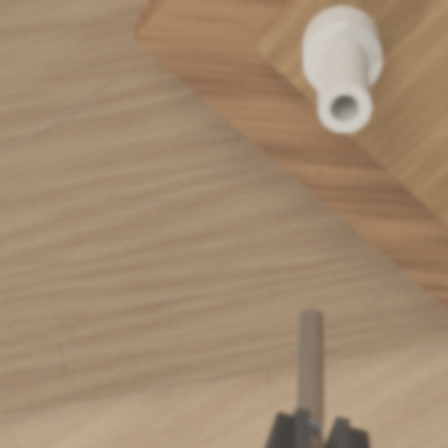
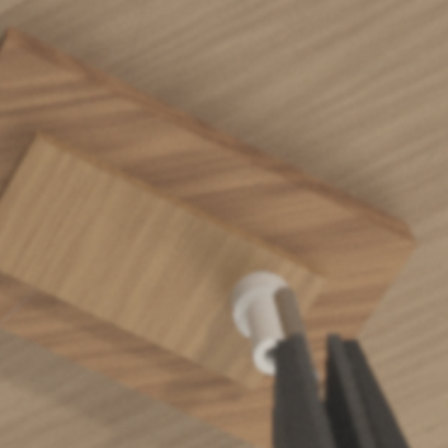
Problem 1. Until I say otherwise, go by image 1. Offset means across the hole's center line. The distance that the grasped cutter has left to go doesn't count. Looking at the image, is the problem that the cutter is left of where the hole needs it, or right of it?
It's left of it.
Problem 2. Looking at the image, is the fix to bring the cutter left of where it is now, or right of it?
The fix is to bring it right.
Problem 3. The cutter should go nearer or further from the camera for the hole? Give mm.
Nearer, 20.8 mm.
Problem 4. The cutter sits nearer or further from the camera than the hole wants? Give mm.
Further, 20.8 mm.
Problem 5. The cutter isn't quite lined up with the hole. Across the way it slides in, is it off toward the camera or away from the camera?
away
